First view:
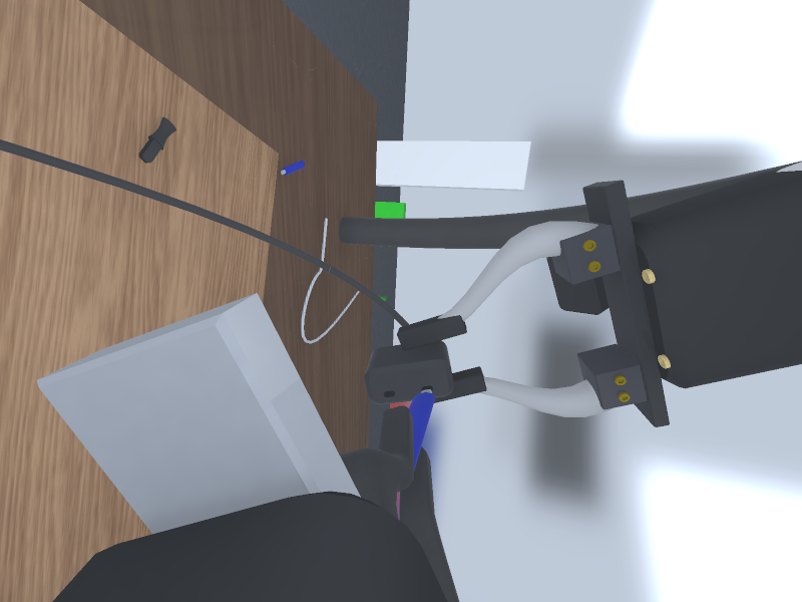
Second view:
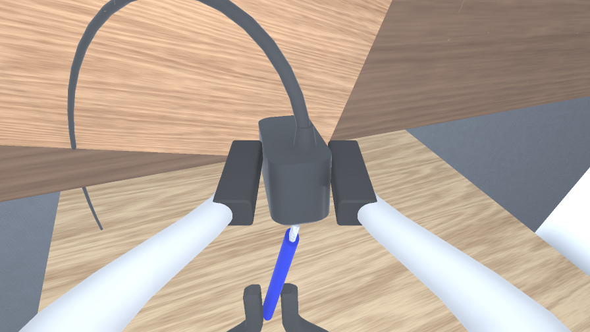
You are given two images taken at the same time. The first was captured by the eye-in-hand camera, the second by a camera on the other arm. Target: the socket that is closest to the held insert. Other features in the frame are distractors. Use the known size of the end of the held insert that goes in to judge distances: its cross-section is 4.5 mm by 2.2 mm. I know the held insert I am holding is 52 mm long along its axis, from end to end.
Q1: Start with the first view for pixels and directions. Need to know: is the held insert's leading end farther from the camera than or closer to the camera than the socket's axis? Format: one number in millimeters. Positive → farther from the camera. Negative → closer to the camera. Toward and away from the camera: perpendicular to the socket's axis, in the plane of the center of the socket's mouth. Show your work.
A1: The first view: tip at (426, 392), socket at (427, 389)
The second view: tip at (296, 222), socket at (305, 205)
Let g be the gap along the axis, d the offset away from the first view's camera, and s the offset to the right in the first view
s ≈ -0.4 mm
In the first view it looks 1.2 mm out along the axis: 0.54 g + 0.84 d = 1.2
In the second view it looks 5.6 mm out along the axis: 0.81 g - 0.19 d + 0.55 s = 5.6
Solving: g = 6.5 mm, d = -2.8 mm
Final answer: -2.8
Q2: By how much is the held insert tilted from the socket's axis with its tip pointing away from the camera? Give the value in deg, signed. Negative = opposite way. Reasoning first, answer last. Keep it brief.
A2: Tip at (426, 392)
20 mm back along its center line: (418, 414)
If it were straight, that would be at (427, 426)
The difference has a component of 10.8 px closer to the camera
At about 2.52 px/mm, that's 10.8 / 2.52 = 4.3 mm
Its back end leans asin(4.3 / 20) = 12° that way, so its tip points farther from the camera
Final answer: +12
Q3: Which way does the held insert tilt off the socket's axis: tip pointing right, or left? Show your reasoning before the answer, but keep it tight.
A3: Tip at (426, 392)
20 mm back along its center line: (418, 414)
If it were straight, that would be at (427, 426)
The difference has a component of 9.1 px left
At about 2.99 px/mm, that's 9.1 / 2.99 = 3.0 mm
Its back end leans asin(3.0 / 20) = 9° that way, so its tip points right
Final answer: right
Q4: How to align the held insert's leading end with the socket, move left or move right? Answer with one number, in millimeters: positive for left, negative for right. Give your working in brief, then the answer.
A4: Tip at (426, 392), socket at (427, 389)
Gap along the axis ≈ 6.5 mm
Pushed straight in, it lands at (426, 383)
Its miss has a component of 1.0 px left
Scale that way ≈ 2.41 px/mm
Offset = 1.0 / 2.41 = 0.4 mm
Final answer: -0.4
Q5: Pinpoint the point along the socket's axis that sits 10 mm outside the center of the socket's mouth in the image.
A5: (428, 403)
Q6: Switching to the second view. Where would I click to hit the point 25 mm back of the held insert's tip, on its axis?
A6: (281, 269)
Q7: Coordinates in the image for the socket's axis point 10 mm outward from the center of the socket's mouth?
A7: (305, 229)
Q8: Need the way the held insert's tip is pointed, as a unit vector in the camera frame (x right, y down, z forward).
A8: [0.23, -0.81, -0.54]
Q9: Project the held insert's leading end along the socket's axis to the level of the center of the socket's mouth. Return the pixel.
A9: (296, 206)
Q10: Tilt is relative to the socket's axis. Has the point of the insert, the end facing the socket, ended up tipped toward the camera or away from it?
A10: Toward the camera
